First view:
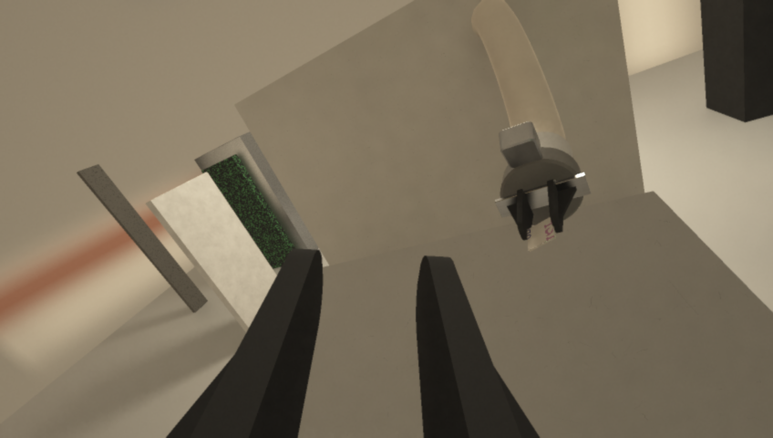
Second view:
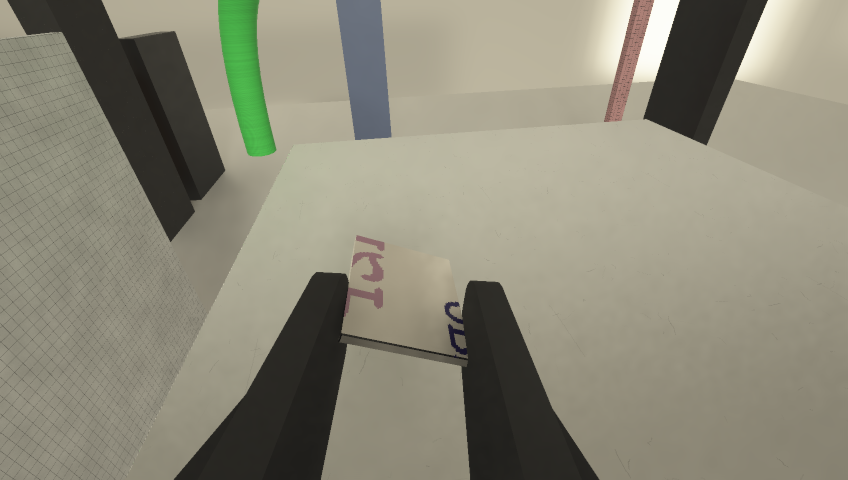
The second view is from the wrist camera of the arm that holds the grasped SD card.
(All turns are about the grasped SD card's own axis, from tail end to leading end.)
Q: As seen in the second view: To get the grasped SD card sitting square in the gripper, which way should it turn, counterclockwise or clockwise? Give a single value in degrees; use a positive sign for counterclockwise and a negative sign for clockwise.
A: 17

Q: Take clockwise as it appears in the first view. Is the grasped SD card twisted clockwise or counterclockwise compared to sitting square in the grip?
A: counterclockwise

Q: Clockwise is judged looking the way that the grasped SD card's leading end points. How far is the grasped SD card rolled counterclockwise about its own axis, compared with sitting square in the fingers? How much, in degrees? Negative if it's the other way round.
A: -17
